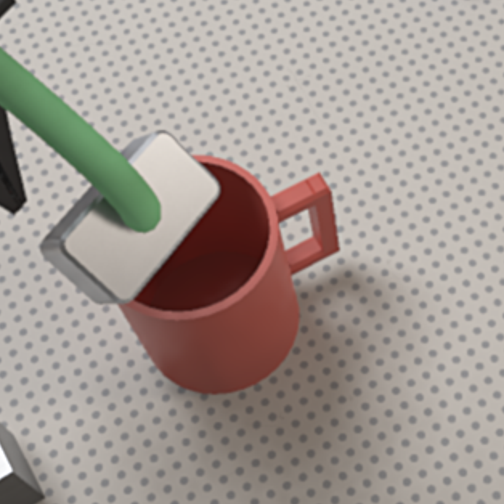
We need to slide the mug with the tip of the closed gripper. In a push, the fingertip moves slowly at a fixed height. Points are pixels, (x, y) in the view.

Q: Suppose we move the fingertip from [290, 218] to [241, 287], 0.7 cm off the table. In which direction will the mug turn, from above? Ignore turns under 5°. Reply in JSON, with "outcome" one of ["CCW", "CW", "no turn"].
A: {"outcome": "no turn"}

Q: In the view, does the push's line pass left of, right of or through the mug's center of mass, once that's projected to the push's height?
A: Through it

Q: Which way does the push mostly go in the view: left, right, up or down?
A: down
